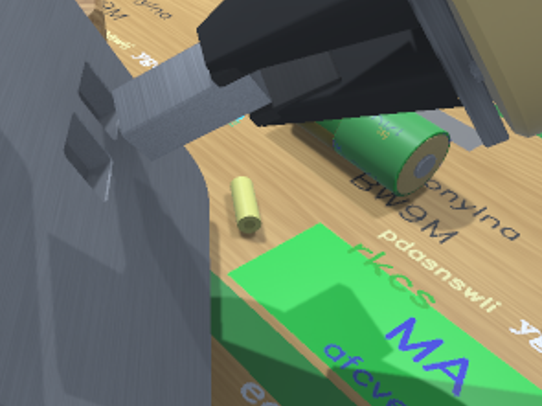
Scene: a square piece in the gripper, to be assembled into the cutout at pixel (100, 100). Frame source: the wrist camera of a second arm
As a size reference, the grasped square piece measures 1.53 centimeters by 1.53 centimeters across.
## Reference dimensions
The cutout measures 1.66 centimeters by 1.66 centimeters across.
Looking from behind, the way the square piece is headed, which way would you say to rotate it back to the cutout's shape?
Clockwise.
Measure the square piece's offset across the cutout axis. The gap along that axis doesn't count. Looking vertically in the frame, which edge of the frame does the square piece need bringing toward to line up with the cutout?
The top edge
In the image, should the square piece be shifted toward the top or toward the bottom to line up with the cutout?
Toward the top
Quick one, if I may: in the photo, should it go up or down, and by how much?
Up, 9.6 mm
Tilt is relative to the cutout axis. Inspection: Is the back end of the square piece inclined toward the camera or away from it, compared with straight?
The back end is inclined 3° away from the camera.
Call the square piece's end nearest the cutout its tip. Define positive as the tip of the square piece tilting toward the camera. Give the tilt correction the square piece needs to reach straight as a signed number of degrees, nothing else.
-3
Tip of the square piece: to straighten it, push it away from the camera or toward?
Away
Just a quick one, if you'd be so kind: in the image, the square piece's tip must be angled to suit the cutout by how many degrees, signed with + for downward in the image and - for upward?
-2°
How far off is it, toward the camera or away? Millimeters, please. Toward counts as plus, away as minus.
+1.9 mm
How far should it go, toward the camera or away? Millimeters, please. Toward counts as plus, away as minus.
-1.9 mm
